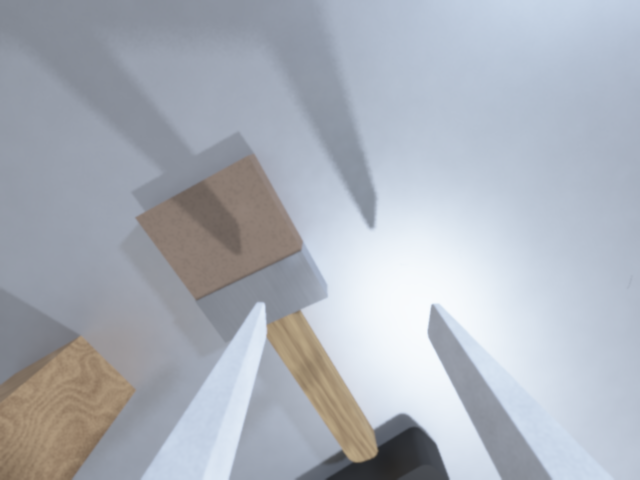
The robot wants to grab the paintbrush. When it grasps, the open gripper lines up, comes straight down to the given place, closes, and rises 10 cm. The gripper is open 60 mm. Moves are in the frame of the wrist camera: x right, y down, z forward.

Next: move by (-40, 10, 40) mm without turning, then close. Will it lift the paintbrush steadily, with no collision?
Yes

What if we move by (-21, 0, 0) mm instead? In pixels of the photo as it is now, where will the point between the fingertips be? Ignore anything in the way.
(290, 318)

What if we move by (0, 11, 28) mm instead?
(341, 325)

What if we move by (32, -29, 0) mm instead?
(434, 238)

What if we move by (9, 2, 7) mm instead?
(368, 318)

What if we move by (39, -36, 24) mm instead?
(428, 224)

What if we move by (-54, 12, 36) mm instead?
(229, 322)
